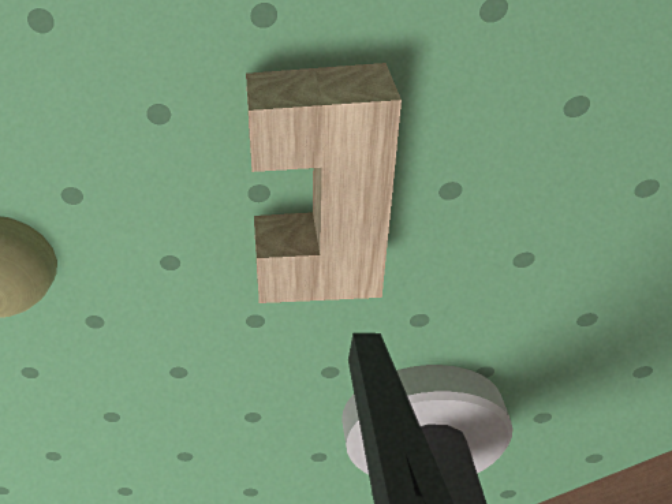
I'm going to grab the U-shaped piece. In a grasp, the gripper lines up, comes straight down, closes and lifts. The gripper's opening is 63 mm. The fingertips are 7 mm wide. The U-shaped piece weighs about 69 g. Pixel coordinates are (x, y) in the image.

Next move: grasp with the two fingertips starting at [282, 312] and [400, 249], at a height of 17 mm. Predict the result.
It slips out as the fingers close.
